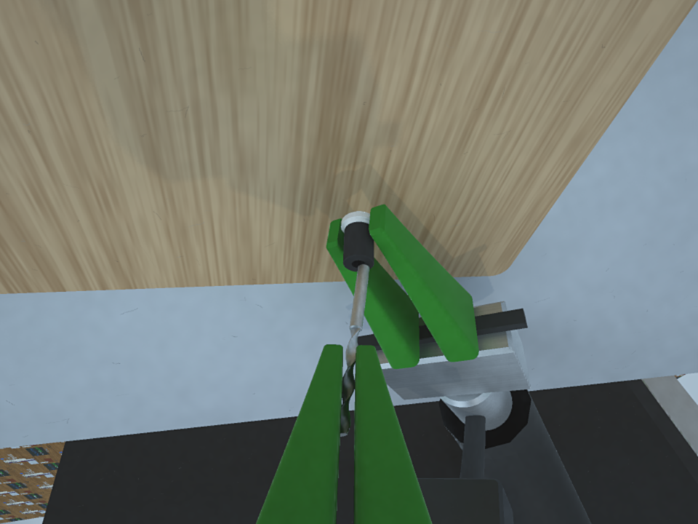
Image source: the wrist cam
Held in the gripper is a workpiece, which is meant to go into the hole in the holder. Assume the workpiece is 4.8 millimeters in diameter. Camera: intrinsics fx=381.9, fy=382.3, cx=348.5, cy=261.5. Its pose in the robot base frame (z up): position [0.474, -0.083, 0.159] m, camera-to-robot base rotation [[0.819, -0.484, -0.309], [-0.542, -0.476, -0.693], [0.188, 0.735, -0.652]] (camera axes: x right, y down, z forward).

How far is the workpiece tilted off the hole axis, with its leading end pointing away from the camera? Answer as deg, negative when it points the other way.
7.2
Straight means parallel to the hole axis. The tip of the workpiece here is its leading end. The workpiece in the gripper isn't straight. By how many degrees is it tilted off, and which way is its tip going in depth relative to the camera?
7.2°, tip away from the camera
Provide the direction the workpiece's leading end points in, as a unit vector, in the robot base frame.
[0.27, -0.16, -0.95]
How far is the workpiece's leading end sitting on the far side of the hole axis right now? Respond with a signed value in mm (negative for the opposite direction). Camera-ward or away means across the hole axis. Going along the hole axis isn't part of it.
0
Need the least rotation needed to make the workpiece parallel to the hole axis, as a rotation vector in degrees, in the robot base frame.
[9, 1, 2]
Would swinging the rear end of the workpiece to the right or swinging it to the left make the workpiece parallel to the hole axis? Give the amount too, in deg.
5.6 deg right
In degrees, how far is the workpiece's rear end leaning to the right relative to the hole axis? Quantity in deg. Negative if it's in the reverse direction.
-5.6
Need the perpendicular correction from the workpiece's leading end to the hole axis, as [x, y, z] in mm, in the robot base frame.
[-2.1, 0.8, -0.6]
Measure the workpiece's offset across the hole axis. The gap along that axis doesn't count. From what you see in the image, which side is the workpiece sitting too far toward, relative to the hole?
The right
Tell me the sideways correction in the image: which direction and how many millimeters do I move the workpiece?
Left, 2 mm
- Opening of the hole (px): (358, 264)
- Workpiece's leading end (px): (363, 267)
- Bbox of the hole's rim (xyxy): [351, 260, 365, 267]
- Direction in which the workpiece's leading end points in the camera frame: [0.13, -0.75, 0.65]
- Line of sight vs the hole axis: 56.8 deg
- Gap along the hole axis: 2 mm
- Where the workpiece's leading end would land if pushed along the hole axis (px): (363, 263)
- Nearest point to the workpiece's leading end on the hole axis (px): (358, 267)
